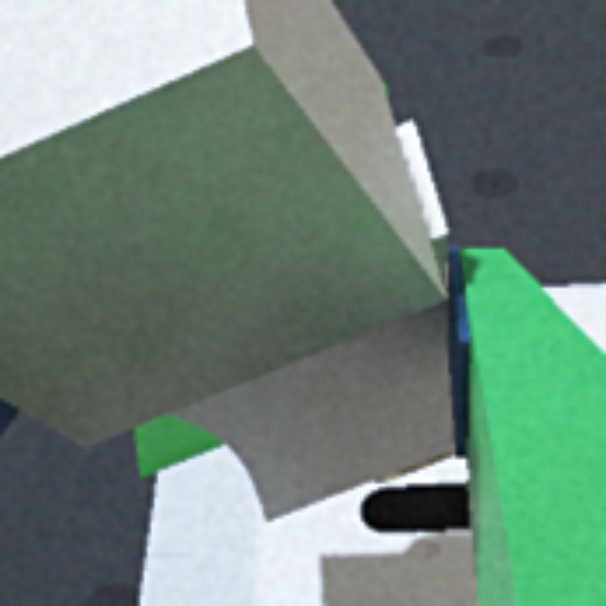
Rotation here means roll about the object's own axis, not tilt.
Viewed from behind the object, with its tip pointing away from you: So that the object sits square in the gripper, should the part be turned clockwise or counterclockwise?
clockwise
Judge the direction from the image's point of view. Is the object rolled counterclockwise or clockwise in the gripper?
counterclockwise
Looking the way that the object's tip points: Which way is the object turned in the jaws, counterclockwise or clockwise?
counterclockwise
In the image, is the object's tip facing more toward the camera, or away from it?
away
